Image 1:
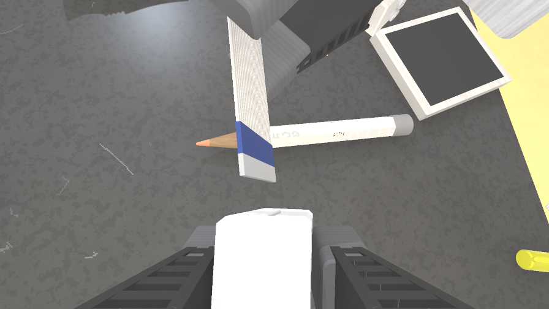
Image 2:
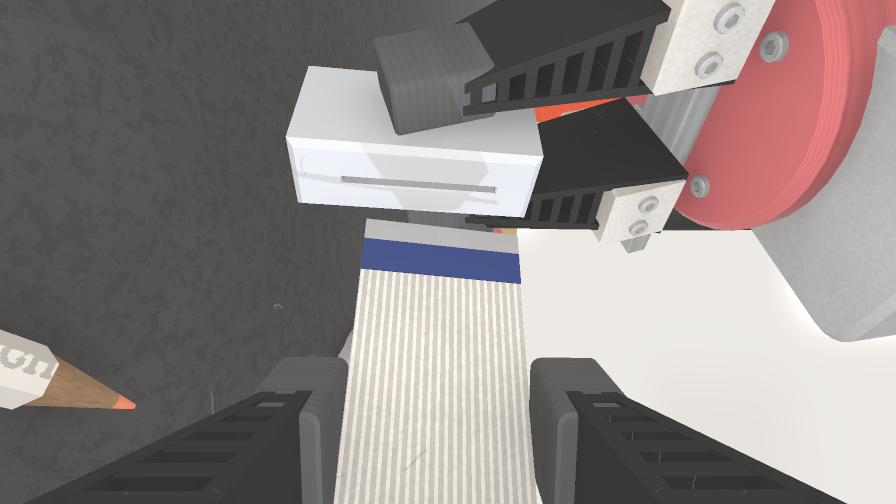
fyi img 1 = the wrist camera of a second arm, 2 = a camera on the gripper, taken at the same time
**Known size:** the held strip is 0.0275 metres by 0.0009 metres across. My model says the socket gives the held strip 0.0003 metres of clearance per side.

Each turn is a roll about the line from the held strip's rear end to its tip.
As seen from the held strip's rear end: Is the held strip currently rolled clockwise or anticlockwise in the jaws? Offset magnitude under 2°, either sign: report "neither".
Clockwise
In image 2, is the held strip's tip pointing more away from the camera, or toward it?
Away
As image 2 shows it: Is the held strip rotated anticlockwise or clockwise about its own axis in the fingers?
Clockwise
